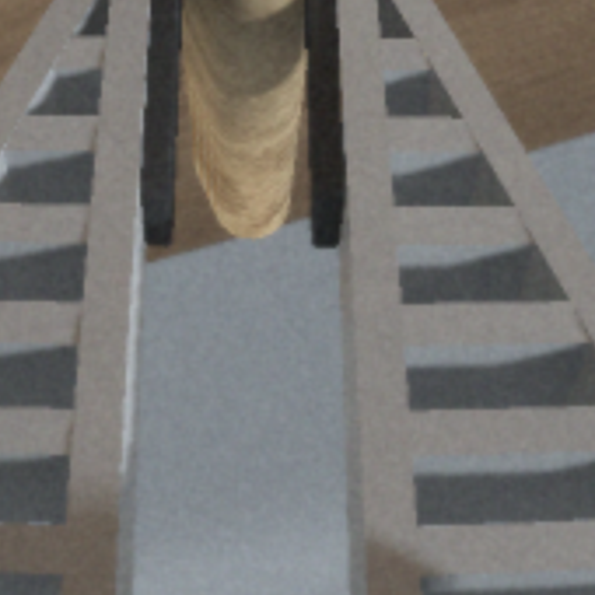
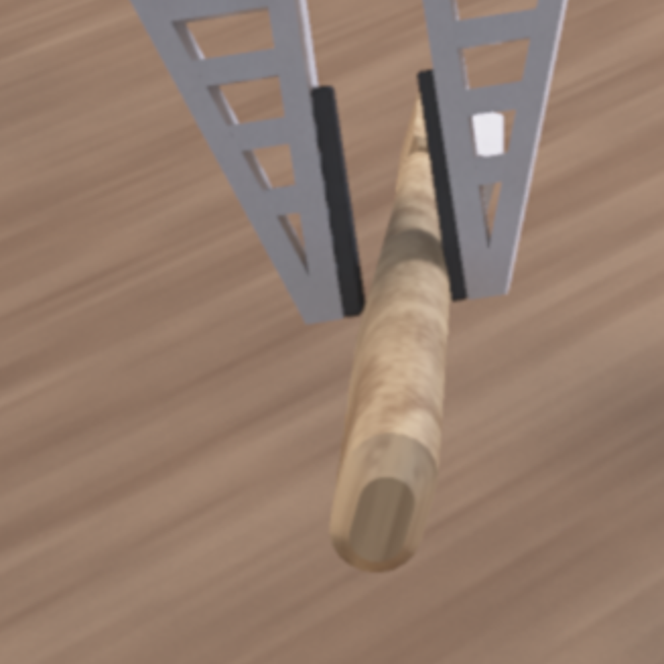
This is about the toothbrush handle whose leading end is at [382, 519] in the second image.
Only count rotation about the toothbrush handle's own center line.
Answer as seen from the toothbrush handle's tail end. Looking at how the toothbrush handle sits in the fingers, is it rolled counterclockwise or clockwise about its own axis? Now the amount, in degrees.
24° counterclockwise

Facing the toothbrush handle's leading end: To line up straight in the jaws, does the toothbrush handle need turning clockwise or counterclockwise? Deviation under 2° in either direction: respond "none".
Counterclockwise

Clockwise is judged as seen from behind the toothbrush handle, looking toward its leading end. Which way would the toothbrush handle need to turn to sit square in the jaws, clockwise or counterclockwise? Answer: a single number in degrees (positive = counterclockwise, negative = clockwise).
-24

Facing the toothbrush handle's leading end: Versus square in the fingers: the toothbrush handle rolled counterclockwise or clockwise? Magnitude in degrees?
24° clockwise
